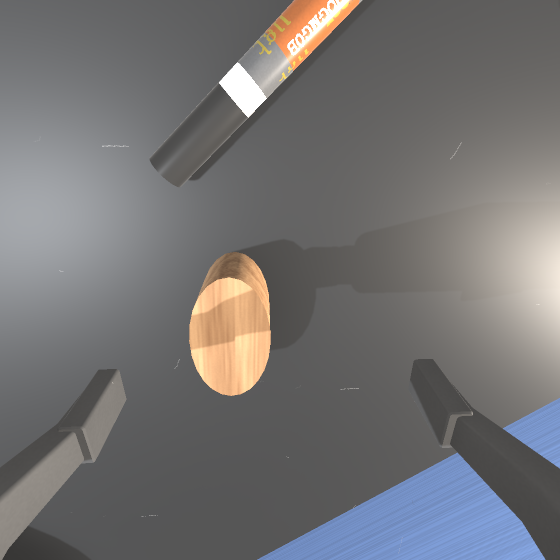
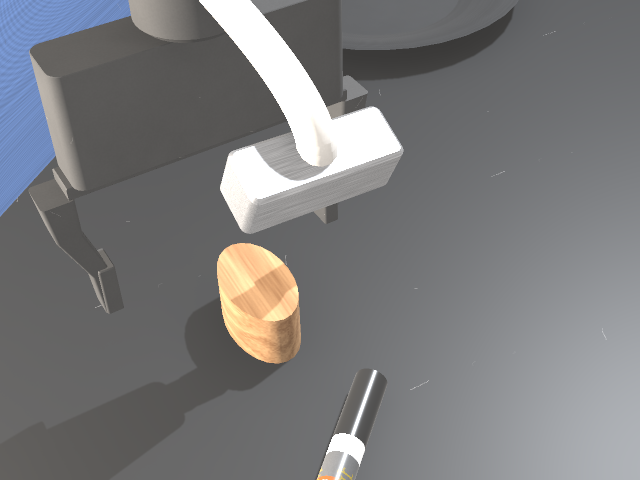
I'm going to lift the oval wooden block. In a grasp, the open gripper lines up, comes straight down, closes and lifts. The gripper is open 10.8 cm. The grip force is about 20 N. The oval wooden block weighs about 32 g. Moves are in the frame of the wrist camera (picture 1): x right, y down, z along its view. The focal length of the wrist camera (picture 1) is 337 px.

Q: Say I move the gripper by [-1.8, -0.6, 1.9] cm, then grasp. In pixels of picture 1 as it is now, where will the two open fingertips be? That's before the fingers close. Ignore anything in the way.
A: [101, 355] and [351, 347]

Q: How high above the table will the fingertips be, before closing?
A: 3.5 cm

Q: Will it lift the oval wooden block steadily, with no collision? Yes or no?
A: No
